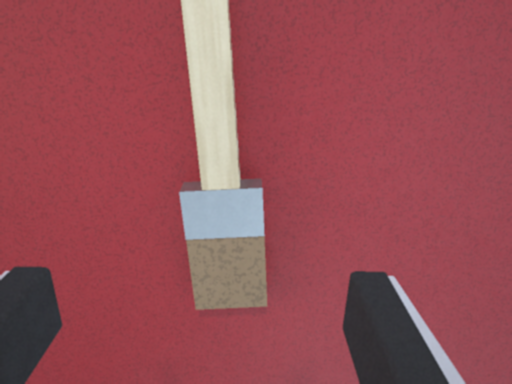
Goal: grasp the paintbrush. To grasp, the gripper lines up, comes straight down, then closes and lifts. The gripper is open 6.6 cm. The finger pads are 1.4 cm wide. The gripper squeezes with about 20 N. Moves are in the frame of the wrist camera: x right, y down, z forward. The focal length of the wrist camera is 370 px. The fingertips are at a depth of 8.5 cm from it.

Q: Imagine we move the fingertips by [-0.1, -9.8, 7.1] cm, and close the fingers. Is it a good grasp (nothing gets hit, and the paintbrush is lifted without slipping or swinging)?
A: Yes.

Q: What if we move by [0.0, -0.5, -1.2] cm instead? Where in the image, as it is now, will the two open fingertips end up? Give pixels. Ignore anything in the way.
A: [26, 291] and [359, 295]

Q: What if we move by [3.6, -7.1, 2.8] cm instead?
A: [225, 35] and [441, 41]

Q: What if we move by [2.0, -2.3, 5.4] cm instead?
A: [188, 196] and [363, 199]
